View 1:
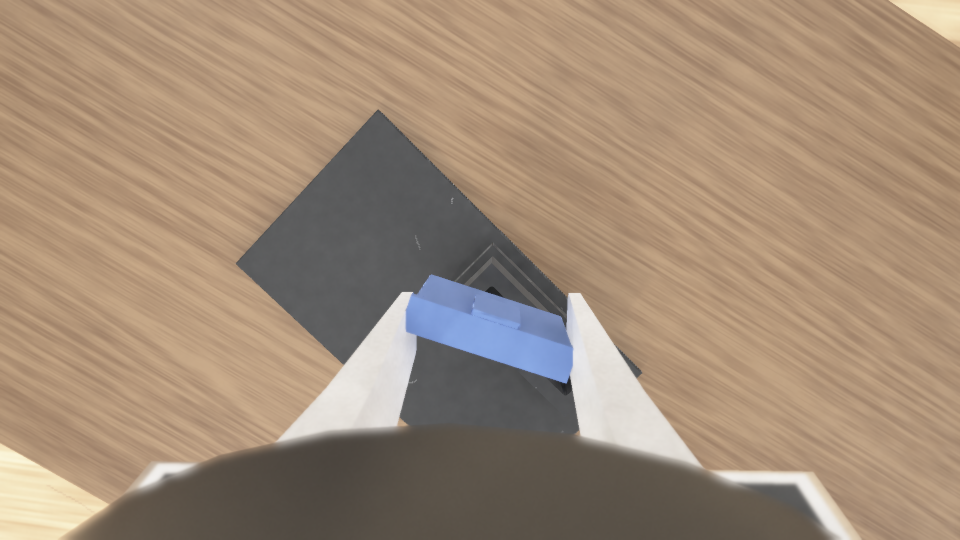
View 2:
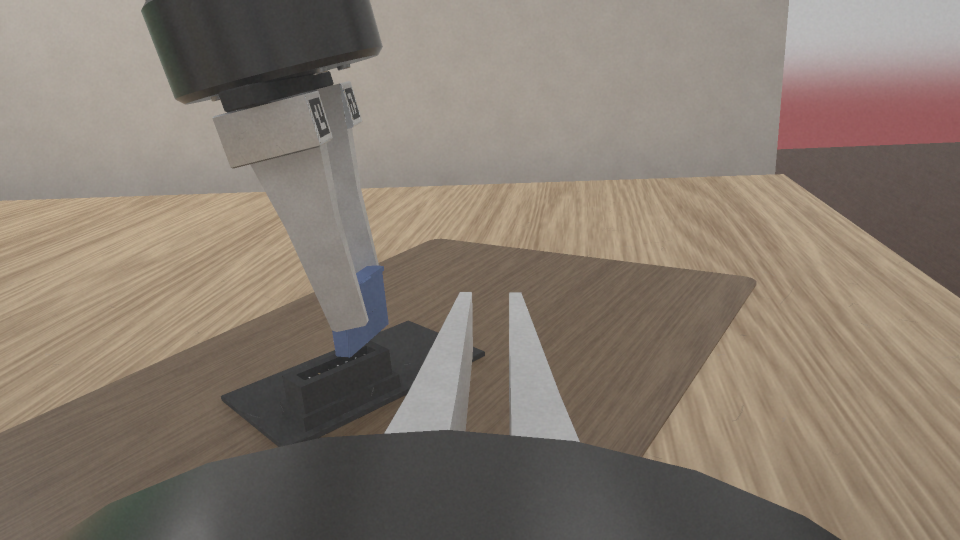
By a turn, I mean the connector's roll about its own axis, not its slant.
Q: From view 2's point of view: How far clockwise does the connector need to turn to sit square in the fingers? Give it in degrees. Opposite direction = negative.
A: -18
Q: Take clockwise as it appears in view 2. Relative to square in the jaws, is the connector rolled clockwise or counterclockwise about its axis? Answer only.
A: clockwise
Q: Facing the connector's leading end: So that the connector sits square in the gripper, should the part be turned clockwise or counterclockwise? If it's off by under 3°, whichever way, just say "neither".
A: clockwise
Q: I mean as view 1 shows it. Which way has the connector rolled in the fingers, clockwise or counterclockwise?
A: clockwise
